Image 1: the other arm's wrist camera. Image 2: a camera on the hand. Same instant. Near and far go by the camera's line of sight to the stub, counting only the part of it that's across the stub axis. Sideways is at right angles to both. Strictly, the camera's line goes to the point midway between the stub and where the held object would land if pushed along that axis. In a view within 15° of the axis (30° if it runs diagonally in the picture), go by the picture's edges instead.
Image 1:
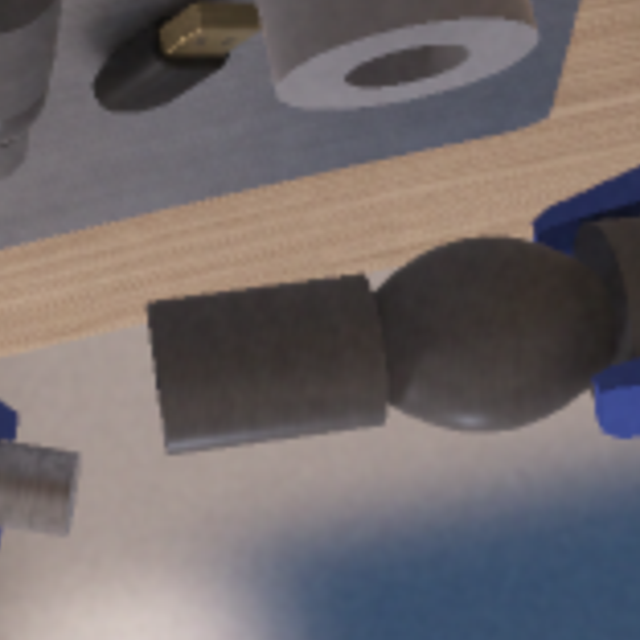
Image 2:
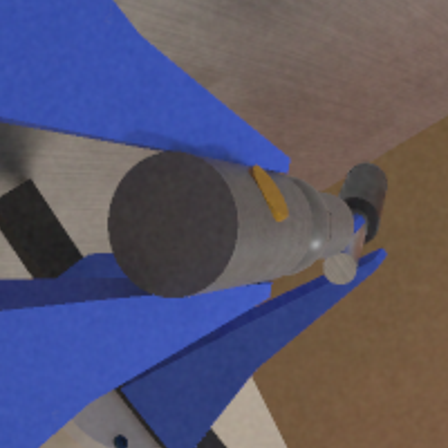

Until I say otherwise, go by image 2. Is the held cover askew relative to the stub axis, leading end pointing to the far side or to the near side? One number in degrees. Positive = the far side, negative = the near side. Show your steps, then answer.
Leading end at [322, 225]
50 mm back along its center line: [246, 225]
If it were straight, that would be at [288, 304]
The difference has a component of 54.5 px to the near side
At about 5.64 px/mm, that's 54.5 / 5.64 = 9.7 mm
Its back end leans asin(9.7 / 50) = 11° that way, so its leading end points to the far side
=> +11

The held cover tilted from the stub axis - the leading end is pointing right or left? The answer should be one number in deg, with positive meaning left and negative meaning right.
-13

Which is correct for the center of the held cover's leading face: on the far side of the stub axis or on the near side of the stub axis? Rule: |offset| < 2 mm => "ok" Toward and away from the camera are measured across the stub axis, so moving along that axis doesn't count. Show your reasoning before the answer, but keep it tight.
Image 2: leading end at [322, 225], stub at [339, 268]
Image 1: leading end at [155, 379], stub at [73, 495]
Let g be the gap along the axis, d the offset away from image 2's camera, and s the offset to the right in image 2
s ≈ -7.1 mm
In image 2 it looks -8.1 mm out along the axis: 0.33 g + 0.94 d + 0.05 s = -8.1
In image 1 it looks 5.9 mm out along the axis: 1.0 g - 0.06 d + 0.05 s = 5.9
Solving: g = 5.6 mm, d = -10.2 mm
=> near side
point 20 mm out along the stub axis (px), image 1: [289, 528]
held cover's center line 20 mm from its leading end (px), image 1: [365, 350]
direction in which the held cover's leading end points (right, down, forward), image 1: [-0.99, 0.14, -0.09]
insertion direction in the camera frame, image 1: [-0.99, -0.15, -0.07]
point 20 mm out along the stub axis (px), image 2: [330, 298]
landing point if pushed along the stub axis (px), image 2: [325, 219]
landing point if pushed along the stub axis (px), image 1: [96, 369]
